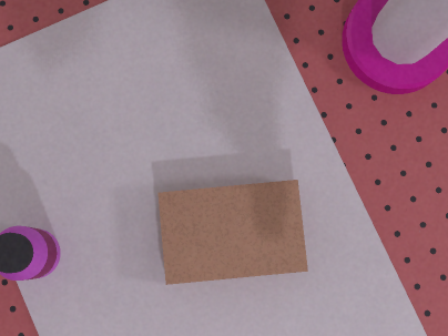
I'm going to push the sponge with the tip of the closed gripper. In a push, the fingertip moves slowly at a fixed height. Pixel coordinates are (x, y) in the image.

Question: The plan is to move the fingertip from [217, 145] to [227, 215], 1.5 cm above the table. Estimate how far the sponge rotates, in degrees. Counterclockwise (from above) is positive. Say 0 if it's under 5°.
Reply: 0
